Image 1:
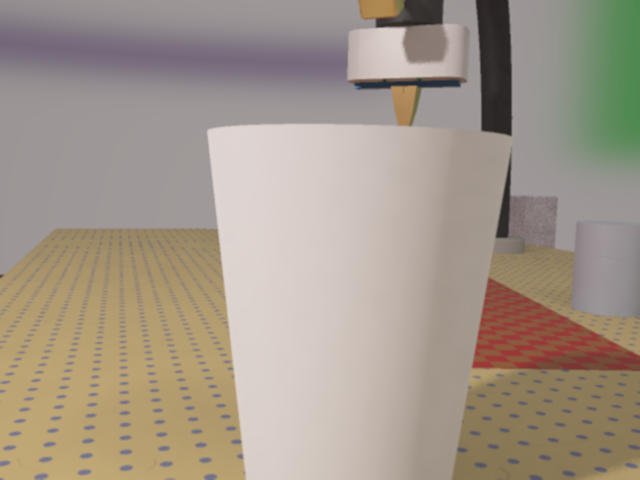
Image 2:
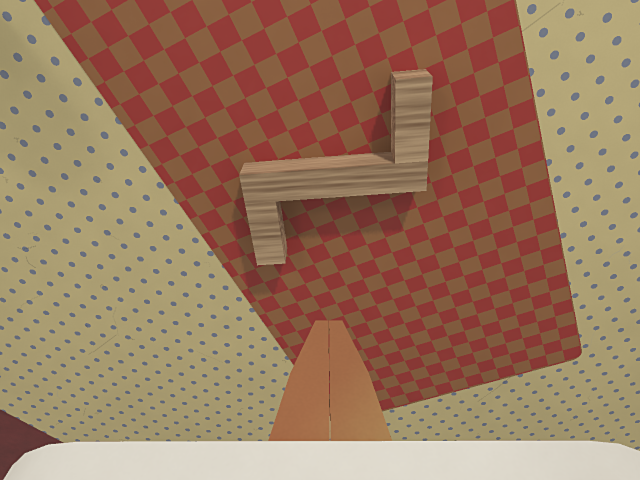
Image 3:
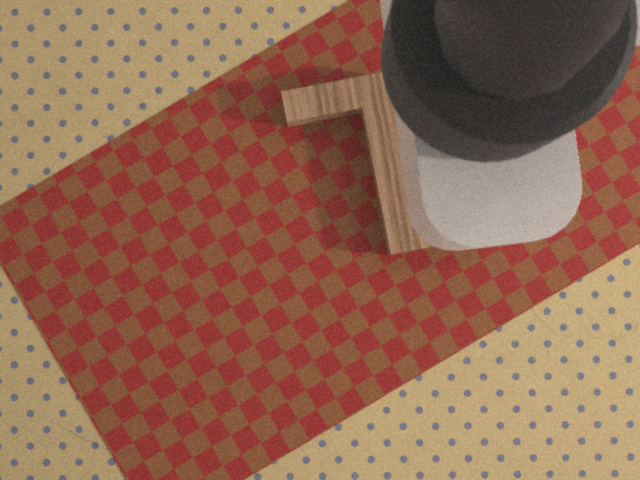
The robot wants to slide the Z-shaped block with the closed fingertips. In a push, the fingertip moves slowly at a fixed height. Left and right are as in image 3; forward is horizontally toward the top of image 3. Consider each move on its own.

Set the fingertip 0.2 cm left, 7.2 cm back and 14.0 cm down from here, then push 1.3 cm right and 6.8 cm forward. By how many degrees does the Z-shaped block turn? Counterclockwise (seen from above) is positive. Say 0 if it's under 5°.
18

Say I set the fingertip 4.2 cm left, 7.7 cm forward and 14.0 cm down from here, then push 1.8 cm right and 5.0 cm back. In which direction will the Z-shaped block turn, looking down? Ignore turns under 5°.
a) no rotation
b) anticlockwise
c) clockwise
a

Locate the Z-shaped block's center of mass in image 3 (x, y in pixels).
[387, 164]

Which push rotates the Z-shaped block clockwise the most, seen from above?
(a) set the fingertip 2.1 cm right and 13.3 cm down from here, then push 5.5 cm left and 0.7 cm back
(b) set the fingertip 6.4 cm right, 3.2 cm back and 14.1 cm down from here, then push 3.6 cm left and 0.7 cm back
(b)

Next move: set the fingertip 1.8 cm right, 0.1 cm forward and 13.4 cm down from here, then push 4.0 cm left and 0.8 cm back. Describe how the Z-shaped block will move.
It slides along with almost no turn.

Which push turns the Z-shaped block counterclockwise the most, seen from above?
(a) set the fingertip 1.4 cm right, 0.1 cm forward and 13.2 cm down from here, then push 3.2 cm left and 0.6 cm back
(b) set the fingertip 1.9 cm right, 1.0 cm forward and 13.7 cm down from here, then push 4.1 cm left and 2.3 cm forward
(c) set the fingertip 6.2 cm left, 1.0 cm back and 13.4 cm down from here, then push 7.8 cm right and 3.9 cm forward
(b)
